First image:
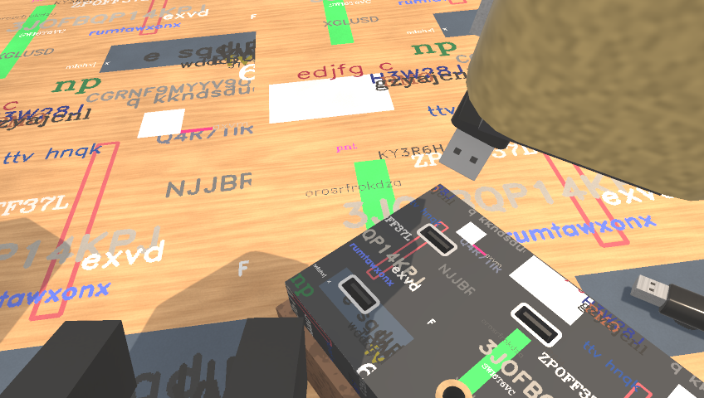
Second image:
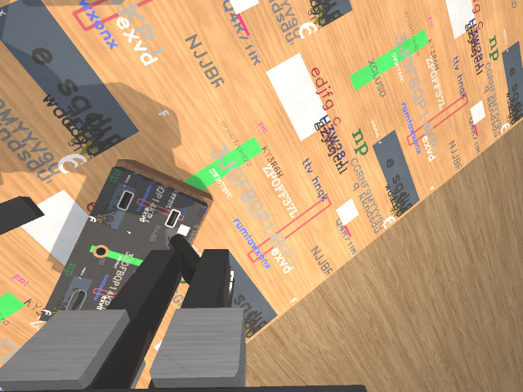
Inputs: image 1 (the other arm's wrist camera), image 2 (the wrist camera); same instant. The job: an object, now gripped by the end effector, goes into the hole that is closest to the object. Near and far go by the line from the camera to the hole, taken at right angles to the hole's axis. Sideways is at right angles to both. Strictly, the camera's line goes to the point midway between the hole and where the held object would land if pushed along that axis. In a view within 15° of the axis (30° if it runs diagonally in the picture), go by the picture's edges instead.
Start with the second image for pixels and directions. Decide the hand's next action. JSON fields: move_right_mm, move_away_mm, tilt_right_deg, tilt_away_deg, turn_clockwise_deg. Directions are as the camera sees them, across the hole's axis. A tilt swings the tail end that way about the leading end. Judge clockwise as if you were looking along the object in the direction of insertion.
{"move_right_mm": -2.6, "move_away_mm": -1.8, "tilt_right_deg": -30, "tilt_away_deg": -4, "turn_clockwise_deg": 27}
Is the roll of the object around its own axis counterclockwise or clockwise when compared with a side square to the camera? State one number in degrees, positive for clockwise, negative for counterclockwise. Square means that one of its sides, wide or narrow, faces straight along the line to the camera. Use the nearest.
24
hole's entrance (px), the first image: (436, 239)
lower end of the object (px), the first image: (457, 169)
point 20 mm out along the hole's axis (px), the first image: (442, 200)
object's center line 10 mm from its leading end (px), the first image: (473, 141)
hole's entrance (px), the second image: (172, 218)
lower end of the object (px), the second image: (169, 236)
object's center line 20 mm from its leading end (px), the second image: (181, 253)
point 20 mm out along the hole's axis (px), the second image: (169, 226)
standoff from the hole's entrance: 33.2 mm
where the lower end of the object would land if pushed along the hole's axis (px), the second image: (175, 221)
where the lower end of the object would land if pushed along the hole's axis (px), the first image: (445, 238)
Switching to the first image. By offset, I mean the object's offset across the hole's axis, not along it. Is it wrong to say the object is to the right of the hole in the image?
No
